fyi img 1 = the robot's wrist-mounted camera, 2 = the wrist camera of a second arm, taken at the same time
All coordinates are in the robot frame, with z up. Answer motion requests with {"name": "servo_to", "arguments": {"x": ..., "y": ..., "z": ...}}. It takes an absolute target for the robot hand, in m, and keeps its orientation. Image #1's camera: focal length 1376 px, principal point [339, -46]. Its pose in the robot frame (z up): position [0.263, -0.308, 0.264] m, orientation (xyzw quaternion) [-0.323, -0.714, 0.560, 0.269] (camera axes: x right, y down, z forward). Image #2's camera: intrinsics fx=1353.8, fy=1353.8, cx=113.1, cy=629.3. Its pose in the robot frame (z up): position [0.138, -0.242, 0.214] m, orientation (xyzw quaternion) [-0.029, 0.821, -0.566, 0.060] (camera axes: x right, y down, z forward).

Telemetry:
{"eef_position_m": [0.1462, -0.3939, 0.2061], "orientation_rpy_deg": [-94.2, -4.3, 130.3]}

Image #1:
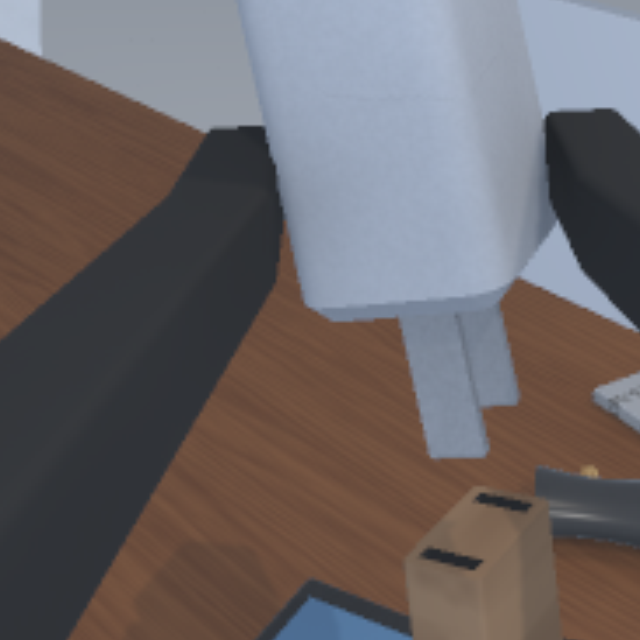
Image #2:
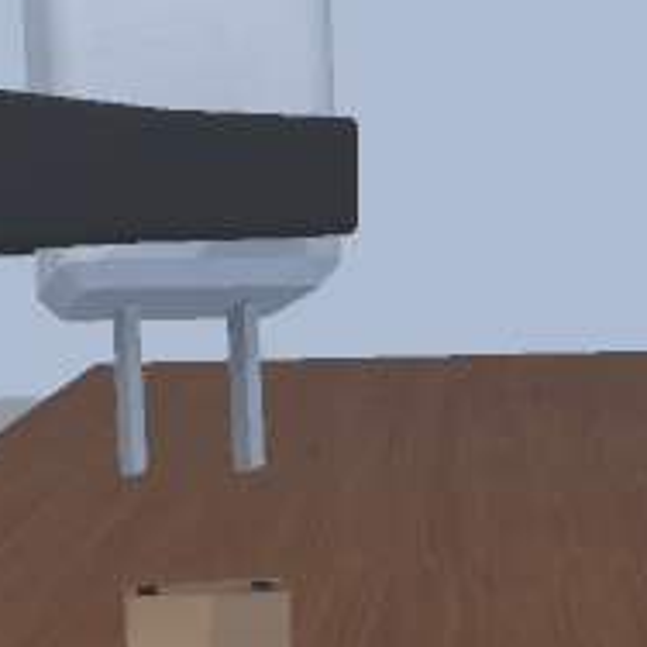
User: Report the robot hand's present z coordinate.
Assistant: 0.2061
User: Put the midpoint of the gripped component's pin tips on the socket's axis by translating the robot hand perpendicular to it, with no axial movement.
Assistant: {"name": "servo_to", "arguments": {"x": 0.1453, "y": -0.3960, "z": 0.2057}}
